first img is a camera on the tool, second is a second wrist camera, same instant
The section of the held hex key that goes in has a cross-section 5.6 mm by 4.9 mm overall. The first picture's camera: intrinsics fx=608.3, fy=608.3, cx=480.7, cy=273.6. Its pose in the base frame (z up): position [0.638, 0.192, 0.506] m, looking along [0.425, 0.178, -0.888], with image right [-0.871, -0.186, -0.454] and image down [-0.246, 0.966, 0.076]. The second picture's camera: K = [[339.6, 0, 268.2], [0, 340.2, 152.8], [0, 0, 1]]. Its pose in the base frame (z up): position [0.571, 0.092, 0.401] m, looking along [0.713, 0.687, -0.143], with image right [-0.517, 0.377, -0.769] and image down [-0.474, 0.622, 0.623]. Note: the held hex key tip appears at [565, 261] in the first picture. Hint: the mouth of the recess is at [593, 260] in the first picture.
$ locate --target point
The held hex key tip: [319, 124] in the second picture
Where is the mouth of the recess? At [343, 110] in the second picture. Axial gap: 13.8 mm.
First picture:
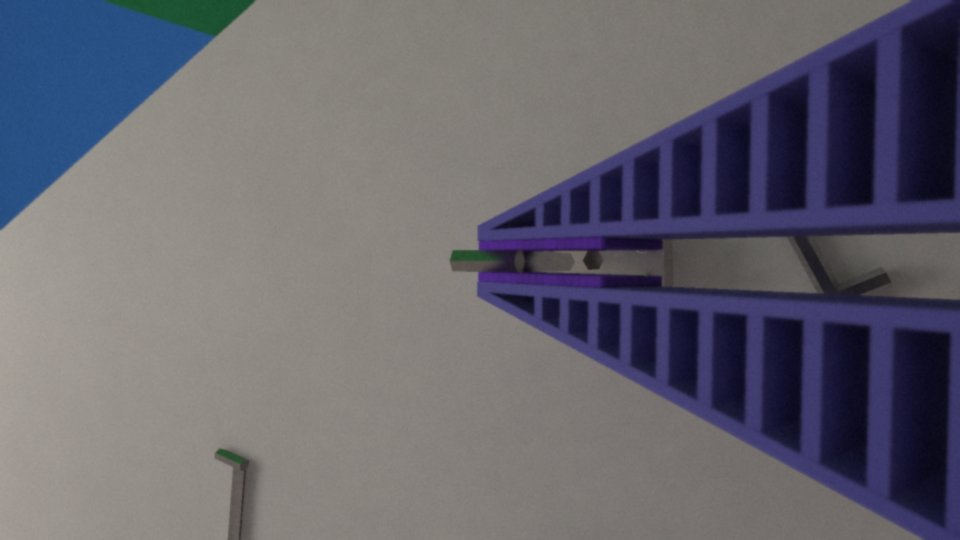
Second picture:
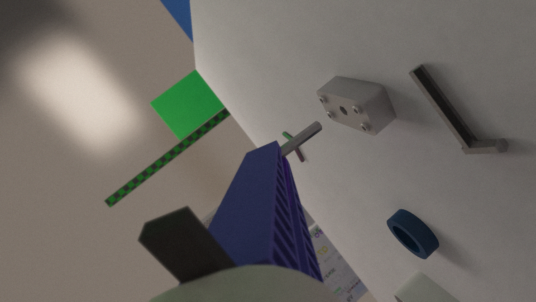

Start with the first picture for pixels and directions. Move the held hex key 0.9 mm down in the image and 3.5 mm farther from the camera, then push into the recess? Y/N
No. That move goes the wrong way. Swing the held hex key's rear end 4° down in the image, pivoting on its tip. Move the held hex key 0.9 mm down in the image and 3.5 mm closer to the camera. Then push it straight in.
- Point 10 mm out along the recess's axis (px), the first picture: [582, 262]
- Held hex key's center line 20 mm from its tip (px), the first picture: [538, 261]
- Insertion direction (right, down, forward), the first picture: [0.45, -0.08, 0.89]
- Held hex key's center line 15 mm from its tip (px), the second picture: [296, 141]
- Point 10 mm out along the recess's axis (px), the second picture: [329, 122]
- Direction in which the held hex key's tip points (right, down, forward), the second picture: [0.80, -0.58, 0.17]
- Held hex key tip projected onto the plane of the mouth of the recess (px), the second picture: [339, 108]
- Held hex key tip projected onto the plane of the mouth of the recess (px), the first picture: [581, 259]
